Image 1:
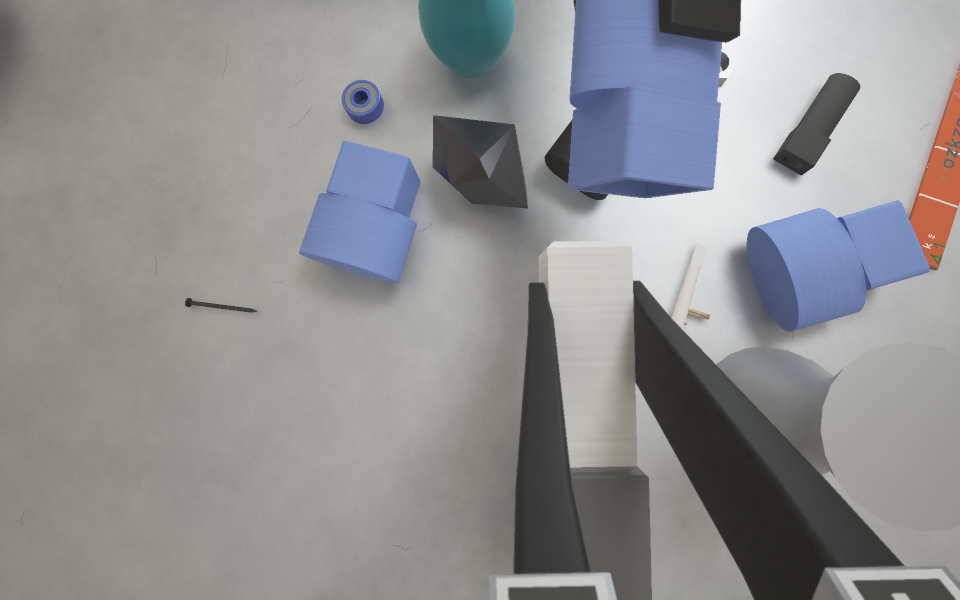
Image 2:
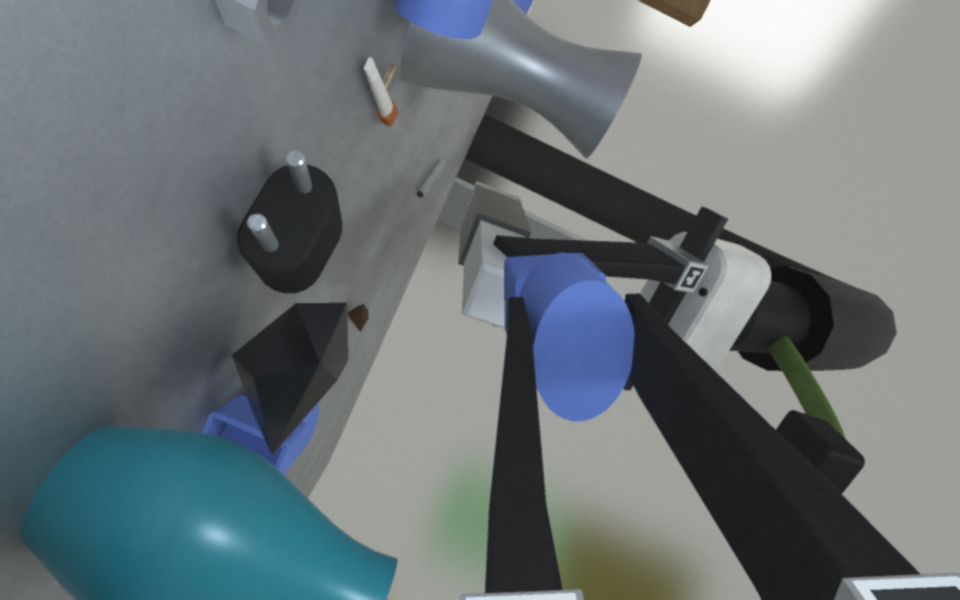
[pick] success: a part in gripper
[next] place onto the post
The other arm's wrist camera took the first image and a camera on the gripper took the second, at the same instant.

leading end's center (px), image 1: (637, 189)
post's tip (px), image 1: (581, 245)
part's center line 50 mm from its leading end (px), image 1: (650, 13)
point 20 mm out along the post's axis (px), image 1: (580, 182)
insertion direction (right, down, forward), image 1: [0.02, 1.00, -0.02]
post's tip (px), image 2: (500, 300)
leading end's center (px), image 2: (544, 293)
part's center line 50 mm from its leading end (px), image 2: (582, 353)
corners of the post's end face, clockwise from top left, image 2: (485, 270), (533, 287), (513, 329), (467, 314)
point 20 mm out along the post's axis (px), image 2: (502, 322)
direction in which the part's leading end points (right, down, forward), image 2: [-0.12, -0.36, 0.92]
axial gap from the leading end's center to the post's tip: 14.8 mm
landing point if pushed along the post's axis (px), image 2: (539, 279)
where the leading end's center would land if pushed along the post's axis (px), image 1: (638, 239)
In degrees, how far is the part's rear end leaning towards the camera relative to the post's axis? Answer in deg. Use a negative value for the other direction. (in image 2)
1
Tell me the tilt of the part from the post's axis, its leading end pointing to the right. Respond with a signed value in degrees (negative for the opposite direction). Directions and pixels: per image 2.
-7
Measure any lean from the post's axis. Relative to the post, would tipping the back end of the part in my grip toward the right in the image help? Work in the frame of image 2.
No
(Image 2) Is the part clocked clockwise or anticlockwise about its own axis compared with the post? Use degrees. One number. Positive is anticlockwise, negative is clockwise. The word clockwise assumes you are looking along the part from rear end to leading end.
22
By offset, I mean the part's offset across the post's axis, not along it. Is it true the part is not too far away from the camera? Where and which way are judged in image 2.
Yes
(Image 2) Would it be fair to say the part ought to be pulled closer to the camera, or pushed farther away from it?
pushed
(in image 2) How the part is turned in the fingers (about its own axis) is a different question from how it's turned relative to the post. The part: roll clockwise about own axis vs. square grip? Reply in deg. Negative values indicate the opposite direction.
0
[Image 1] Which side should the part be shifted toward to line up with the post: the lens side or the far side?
the far side
